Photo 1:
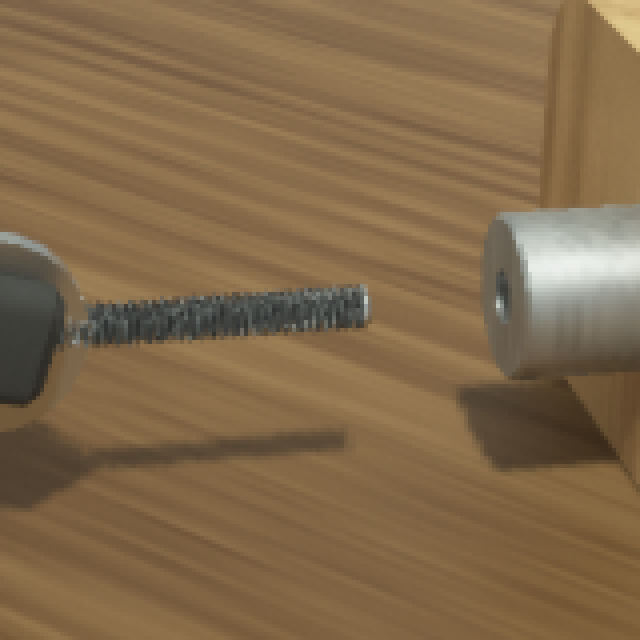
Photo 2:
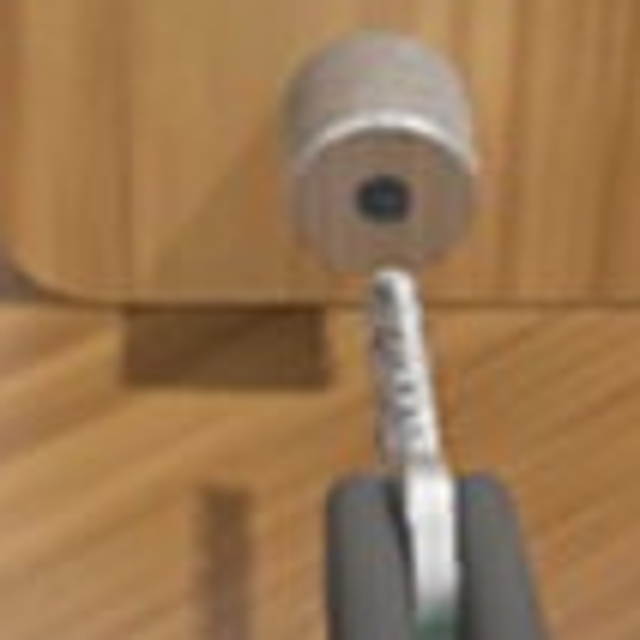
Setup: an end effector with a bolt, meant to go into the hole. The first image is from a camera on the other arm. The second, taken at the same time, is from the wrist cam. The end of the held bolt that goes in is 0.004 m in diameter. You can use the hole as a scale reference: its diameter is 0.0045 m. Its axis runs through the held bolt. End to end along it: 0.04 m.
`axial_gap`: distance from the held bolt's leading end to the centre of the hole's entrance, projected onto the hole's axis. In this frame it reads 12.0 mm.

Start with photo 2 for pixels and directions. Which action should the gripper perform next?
It's lined up and straight, so push it straight in.
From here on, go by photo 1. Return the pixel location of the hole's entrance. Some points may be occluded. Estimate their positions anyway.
(503,297)
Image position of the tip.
(365,306)
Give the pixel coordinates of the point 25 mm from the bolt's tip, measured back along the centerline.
(63,327)
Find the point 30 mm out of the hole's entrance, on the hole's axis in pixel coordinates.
(149,321)
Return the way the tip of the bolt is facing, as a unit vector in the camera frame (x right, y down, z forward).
[0.96, -0.05, 0.27]
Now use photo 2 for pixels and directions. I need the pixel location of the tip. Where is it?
(392,294)
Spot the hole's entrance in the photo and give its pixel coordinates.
(383,201)
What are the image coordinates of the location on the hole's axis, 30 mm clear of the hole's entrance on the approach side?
(408,456)
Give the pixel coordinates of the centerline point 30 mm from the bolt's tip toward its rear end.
(420,582)
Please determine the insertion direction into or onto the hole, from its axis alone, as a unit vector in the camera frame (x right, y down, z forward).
[0.00, -0.53, 0.85]
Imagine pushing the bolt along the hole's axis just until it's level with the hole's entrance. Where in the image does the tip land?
(383,201)
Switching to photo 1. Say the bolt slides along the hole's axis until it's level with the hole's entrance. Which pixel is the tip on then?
(503,297)
